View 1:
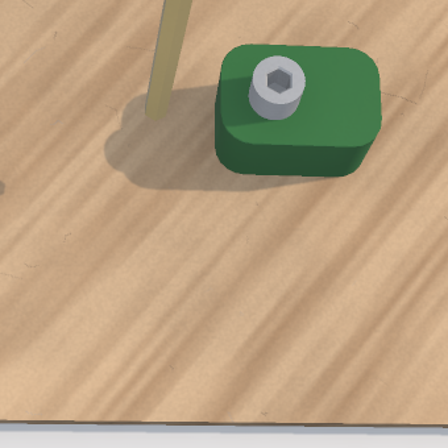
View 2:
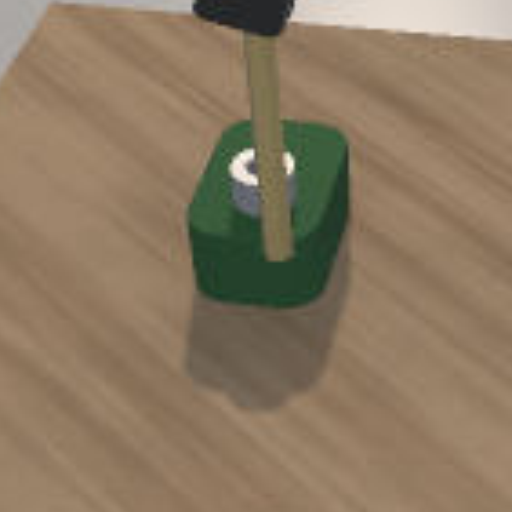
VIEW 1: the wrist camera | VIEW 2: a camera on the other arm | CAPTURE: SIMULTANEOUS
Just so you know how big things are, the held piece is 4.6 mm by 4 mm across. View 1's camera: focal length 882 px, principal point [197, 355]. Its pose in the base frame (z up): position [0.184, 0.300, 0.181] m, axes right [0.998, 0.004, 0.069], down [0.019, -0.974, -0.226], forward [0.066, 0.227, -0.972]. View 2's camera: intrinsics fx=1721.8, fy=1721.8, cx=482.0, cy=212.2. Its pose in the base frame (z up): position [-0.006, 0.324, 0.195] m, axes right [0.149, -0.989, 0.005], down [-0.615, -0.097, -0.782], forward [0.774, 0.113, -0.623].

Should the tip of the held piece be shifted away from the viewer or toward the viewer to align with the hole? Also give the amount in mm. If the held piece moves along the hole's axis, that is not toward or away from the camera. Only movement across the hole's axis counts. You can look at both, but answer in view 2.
Away, 25.7 mm

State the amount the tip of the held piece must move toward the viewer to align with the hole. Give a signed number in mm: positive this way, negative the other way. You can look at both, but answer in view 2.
-25.7
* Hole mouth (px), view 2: [262, 165]
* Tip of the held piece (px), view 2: [278, 254]

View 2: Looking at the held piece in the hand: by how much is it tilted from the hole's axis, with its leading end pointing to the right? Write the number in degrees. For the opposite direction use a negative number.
0

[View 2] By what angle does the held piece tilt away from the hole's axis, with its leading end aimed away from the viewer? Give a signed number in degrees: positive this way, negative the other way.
-5

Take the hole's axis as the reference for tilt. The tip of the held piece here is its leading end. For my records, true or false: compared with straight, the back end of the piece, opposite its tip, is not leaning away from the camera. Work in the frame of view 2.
False
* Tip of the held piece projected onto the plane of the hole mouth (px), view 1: [155, 116]
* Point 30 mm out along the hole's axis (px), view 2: [247, 8]
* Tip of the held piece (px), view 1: [155, 110]
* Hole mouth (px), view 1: [279, 79]
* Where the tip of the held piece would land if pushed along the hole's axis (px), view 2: [279, 265]
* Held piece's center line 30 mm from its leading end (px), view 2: [262, 80]
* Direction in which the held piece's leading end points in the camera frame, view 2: [0.01, 0.83, 0.55]
